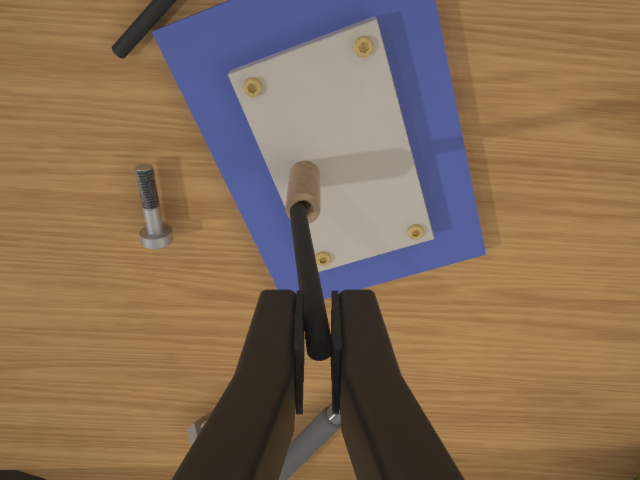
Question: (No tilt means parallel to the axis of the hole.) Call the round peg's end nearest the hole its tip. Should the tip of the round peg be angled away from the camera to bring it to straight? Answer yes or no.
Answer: no
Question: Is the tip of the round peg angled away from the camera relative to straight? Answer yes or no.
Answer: yes
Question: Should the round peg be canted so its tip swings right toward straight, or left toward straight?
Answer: Right
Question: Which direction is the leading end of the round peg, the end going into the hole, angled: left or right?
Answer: left
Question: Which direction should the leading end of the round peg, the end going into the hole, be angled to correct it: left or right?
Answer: right
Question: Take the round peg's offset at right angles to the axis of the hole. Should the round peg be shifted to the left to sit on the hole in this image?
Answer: No
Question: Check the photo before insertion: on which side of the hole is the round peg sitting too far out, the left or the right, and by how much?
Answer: The left, 1.5 mm
